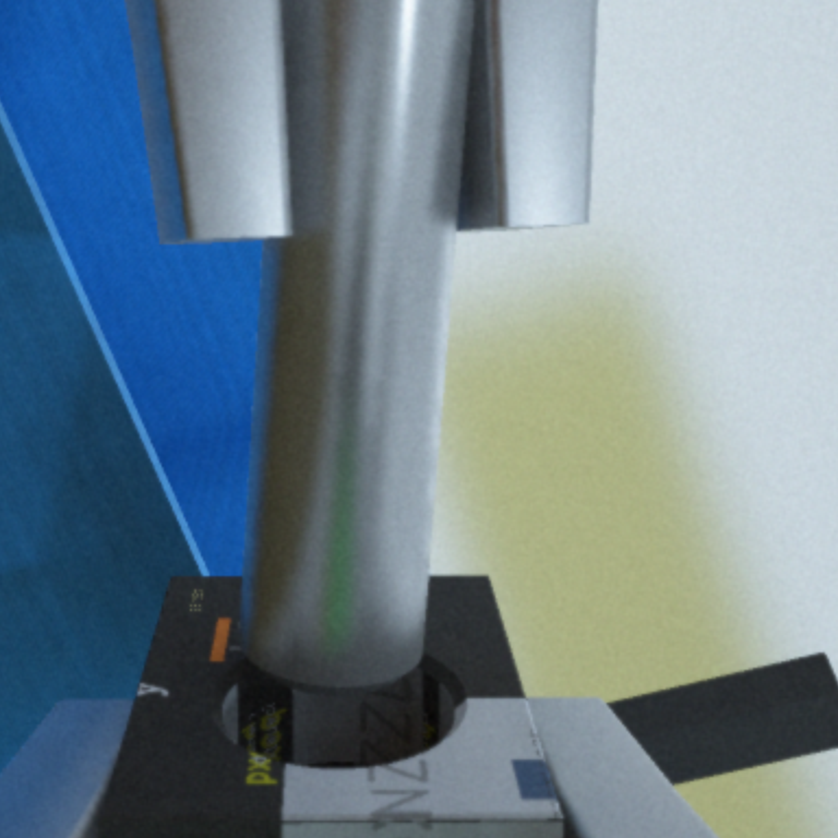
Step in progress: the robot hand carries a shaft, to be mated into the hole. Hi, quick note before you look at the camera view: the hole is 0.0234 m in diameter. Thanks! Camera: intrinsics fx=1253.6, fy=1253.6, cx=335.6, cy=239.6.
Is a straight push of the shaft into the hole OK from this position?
Not yet. Tilt the shaft's tail end 4° left, pivoting on its tip. Move the shaft 6.1 mm towards the camera. Then slide it straight in.
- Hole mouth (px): (338, 696)
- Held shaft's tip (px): (329, 660)
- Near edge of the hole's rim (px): (339, 761)
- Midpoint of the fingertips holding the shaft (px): (365, 234)
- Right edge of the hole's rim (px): (455, 695)
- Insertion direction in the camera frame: [0.00, 0.99, 0.15]
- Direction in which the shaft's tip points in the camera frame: [-0.07, 0.99, 0.13]
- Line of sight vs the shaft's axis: 64°
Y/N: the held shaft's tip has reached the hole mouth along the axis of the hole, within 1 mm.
Yes
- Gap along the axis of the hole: 0.7 mm
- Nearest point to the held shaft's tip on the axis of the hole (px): (338, 689)
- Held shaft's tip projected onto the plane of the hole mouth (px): (329, 666)
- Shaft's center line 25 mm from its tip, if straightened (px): (328, 430)
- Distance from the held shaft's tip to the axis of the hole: 6.2 mm
